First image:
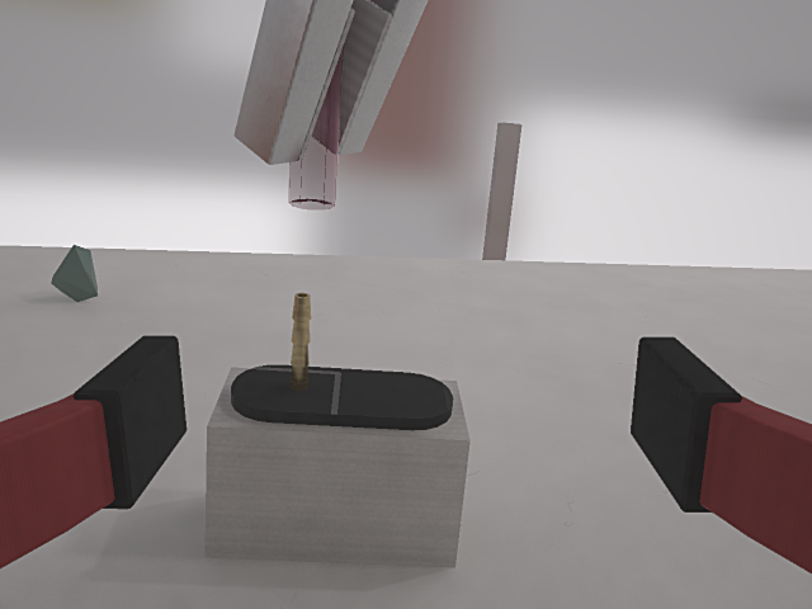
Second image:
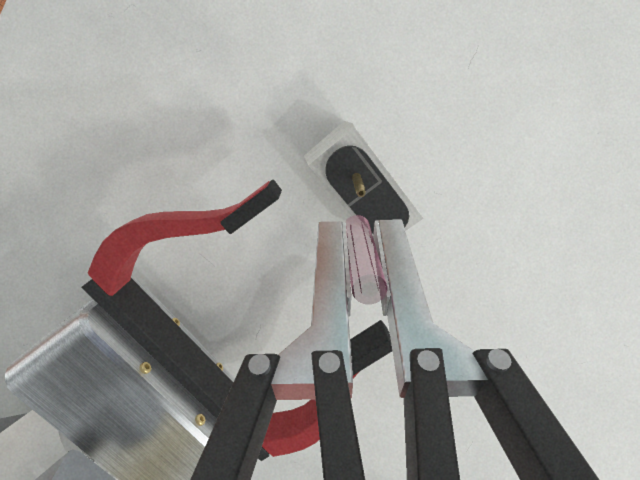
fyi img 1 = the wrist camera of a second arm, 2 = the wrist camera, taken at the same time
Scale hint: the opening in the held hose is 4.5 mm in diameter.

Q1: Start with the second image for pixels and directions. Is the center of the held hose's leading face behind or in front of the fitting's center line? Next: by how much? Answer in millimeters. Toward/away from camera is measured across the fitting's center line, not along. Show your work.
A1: The second image: leading end at (356, 226), fitting at (361, 193)
The first image: leading end at (311, 204), fitting at (302, 295)
Let g be the gap along the axis, d the offset away from the second image's camera, and s the offset to the right in the second image
s ≈ -4.7 mm
In the second image it looks 10.5 mm out along the axis: 0.34 g + 0.94 d + 0.05 s = 10.5
In the first image it looks 17.4 mm out along the axis: 0.93 g - 0.18 d + 0.33 s = 17.4
Solving: g = 21.1 mm, d = 3.8 mm
=> Behind, 3.8 mm
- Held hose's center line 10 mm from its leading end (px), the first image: (314, 151)
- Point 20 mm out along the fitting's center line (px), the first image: (305, 202)
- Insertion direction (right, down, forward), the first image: [-0.09, 0.92, 0.38]
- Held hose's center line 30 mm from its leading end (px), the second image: (365, 271)
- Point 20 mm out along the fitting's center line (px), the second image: (366, 212)
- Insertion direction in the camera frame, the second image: [0.00, -0.44, 0.90]
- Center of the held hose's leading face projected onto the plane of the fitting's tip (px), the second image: (351, 205)
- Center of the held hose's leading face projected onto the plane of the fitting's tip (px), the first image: (307, 306)

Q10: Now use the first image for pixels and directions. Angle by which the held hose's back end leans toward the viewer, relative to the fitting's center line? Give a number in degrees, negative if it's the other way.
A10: 0
